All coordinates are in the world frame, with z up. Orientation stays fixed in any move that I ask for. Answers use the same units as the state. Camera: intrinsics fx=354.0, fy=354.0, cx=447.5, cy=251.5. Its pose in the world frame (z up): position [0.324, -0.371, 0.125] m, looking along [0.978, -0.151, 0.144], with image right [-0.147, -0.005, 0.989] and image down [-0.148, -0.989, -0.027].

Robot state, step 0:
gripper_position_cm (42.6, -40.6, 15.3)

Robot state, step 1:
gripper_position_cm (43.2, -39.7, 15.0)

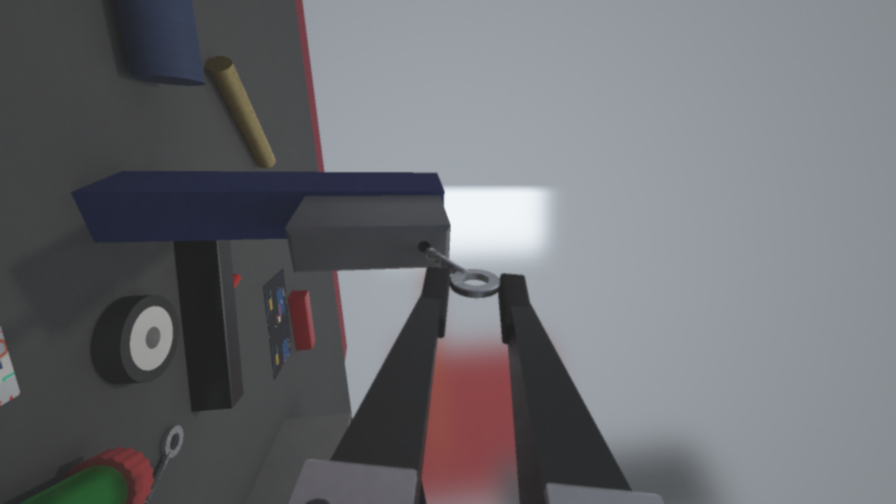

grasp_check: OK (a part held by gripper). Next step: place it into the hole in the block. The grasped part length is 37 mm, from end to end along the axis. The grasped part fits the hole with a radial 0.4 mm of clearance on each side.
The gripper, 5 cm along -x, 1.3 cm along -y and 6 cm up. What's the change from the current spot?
(-5.0, -1.3, 6.0)
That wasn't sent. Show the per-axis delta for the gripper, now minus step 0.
(0.6, 0.9, -0.3)
